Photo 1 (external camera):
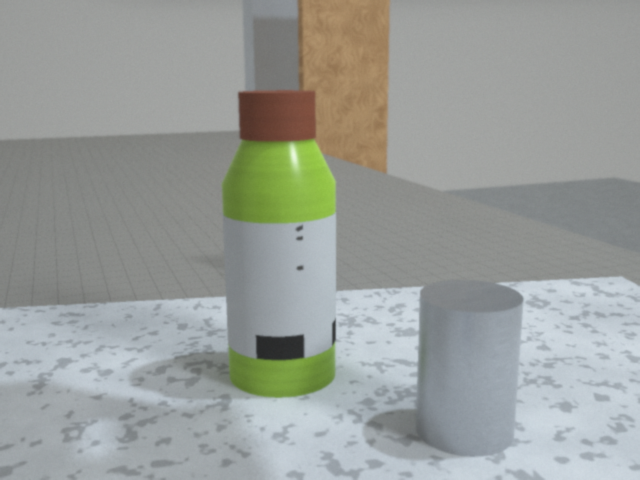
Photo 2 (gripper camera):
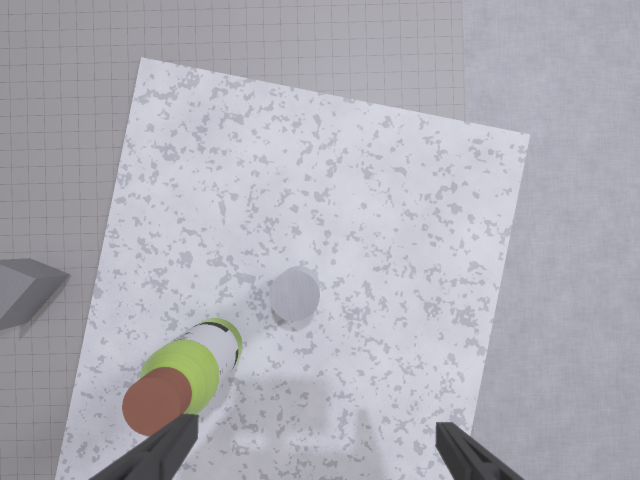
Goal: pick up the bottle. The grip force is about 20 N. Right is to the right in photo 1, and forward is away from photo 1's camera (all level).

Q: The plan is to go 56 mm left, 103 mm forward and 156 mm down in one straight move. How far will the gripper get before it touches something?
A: About 69 mm
